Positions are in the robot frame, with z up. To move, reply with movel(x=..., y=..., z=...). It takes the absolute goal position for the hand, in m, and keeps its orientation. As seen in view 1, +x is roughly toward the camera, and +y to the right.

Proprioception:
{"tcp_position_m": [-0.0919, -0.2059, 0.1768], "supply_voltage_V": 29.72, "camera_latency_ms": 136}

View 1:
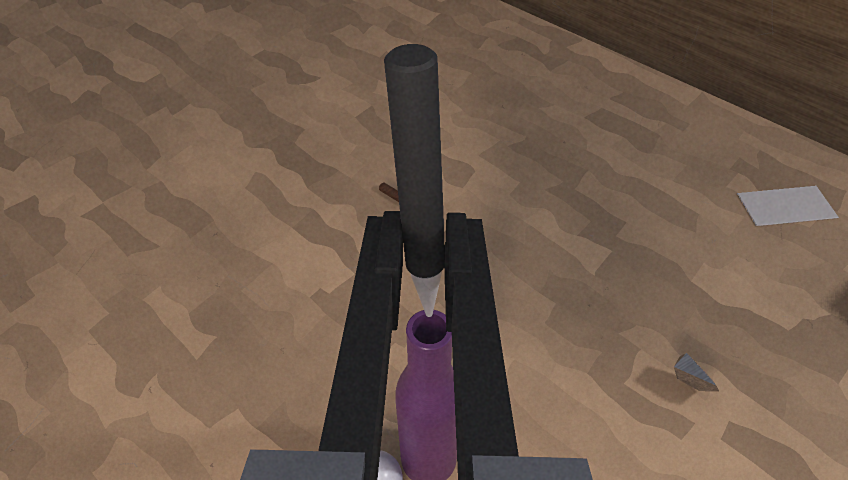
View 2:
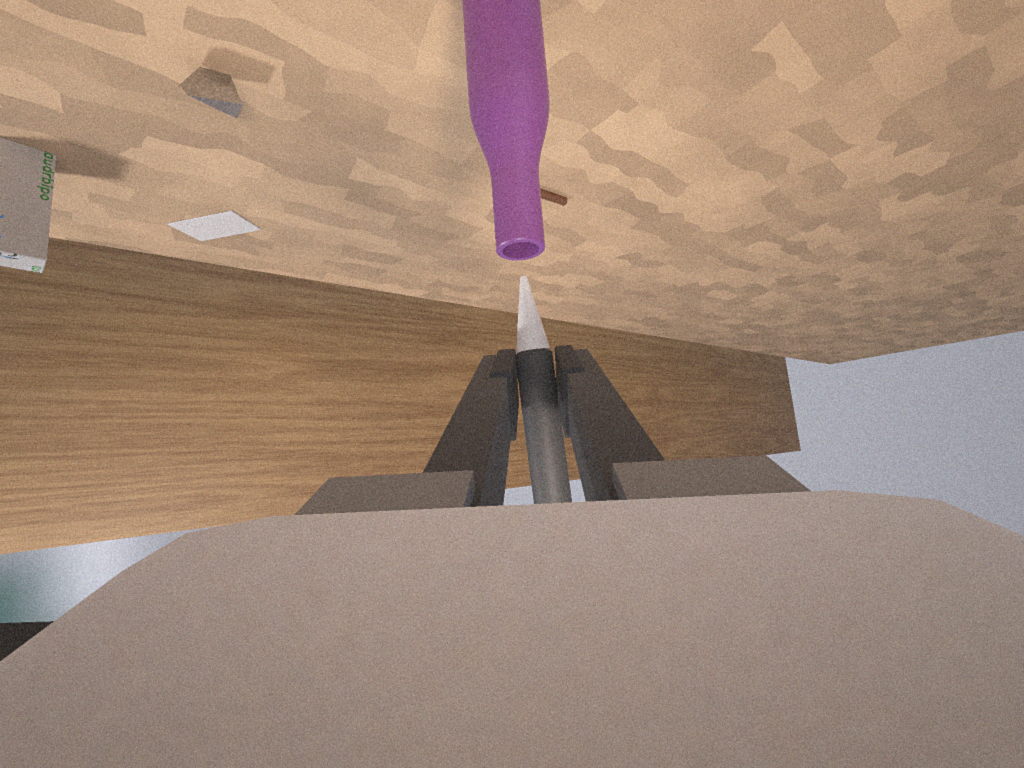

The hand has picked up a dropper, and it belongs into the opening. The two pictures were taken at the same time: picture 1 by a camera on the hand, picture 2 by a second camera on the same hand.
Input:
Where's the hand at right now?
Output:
[-0.0919, -0.2059, 0.1768]
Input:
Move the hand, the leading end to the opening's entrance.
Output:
movel(x=-0.0918, y=-0.2057, z=0.1671)
